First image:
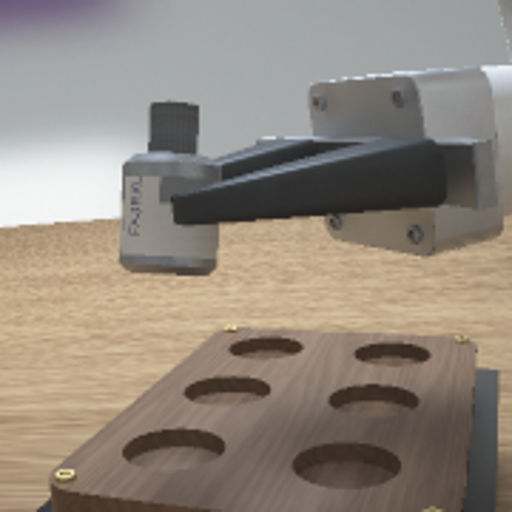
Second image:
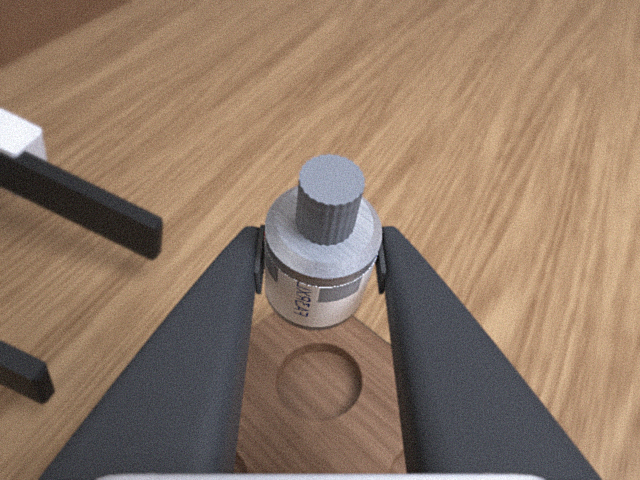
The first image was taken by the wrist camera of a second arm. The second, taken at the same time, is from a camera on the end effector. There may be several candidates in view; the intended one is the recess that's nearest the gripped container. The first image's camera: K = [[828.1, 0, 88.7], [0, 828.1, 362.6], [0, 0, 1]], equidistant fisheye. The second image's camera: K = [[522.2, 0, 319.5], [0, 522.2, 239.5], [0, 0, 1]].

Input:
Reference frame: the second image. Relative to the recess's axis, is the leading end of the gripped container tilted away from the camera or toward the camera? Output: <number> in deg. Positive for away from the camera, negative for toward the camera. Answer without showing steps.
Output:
11
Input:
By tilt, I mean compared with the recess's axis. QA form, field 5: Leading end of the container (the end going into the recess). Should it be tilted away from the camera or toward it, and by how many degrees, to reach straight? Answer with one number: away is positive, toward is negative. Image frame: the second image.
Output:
-11°
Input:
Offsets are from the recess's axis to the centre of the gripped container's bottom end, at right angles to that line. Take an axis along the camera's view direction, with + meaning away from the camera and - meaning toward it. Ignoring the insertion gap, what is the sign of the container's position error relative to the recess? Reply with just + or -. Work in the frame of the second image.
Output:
-
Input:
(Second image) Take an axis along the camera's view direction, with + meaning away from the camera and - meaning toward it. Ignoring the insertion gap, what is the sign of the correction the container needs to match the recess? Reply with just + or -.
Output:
+
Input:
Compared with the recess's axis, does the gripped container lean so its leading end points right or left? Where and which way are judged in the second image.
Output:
left
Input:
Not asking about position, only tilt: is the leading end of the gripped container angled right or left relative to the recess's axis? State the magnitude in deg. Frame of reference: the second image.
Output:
6 deg left
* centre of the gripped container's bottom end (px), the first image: (167, 273)
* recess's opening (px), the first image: (173, 448)
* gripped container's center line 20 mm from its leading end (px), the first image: (171, 185)
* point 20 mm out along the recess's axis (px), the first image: (168, 369)
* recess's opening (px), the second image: (319, 379)
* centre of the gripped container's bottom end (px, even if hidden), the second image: (313, 289)
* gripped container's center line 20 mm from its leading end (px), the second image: (321, 240)
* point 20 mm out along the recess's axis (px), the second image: (317, 340)
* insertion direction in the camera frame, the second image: [0.02, 0.70, 0.71]
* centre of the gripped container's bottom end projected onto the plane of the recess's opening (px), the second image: (317, 383)
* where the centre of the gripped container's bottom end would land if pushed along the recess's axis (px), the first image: (179, 447)
